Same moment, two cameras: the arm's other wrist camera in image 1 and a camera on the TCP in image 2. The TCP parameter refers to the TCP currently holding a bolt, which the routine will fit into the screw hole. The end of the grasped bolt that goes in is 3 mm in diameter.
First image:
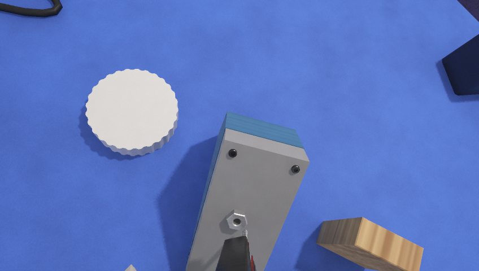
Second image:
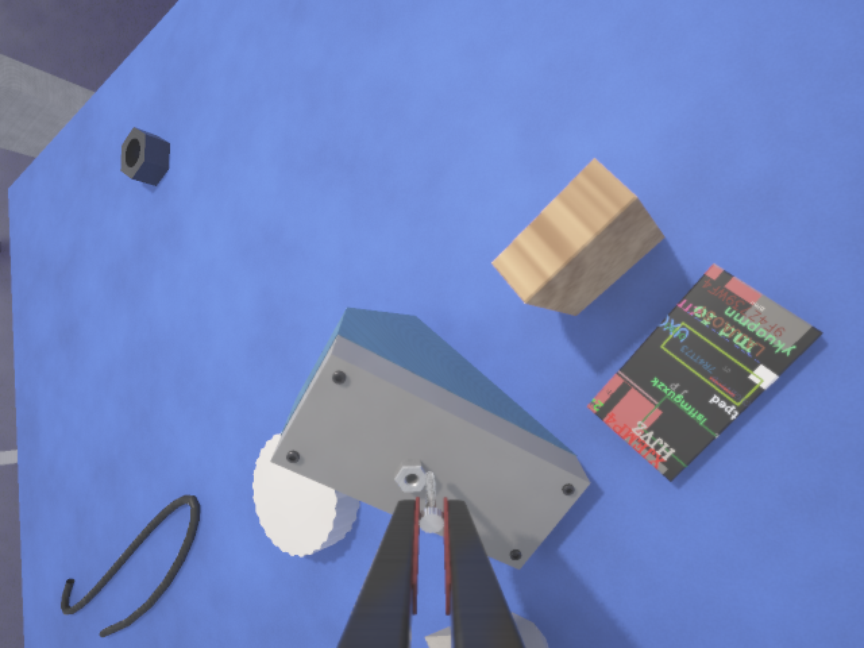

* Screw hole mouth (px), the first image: x=236, y=222
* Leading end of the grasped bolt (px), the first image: x=245, y=231
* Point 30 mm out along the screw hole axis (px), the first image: x=236, y=268
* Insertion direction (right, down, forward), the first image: [-0.01, -0.39, 0.92]
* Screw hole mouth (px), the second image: x=412, y=480
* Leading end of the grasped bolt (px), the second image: x=430, y=475
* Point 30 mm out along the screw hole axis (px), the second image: x=413, y=553
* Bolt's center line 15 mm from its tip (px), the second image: x=431, y=510
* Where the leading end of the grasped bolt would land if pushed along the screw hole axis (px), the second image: x=429, y=471
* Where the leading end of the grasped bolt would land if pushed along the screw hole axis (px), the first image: x=245, y=229
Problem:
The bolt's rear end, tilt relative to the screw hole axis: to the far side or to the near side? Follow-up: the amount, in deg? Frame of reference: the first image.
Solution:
Unclear from this view: probably between 19 deg to the near side and 22 deg to the far side. A closer look or another angle would help.
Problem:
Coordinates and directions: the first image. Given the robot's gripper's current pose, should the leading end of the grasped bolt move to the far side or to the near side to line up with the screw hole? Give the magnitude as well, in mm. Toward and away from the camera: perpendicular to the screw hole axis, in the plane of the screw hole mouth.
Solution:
Near side, 4.8 mm
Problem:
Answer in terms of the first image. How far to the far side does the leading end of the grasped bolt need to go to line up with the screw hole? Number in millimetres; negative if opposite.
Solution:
-4.8
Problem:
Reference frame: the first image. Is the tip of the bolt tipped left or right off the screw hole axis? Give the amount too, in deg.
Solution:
Hard to tell from this view: somewhere between 19 deg left and 30 deg right. I'd look again from closer, or from another side.
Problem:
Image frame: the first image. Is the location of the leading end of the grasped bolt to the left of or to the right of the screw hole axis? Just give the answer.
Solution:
Right
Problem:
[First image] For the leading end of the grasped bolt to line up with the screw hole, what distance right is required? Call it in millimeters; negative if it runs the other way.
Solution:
-4.2
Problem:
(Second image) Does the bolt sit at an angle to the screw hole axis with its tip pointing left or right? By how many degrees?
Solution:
Right, 1 deg
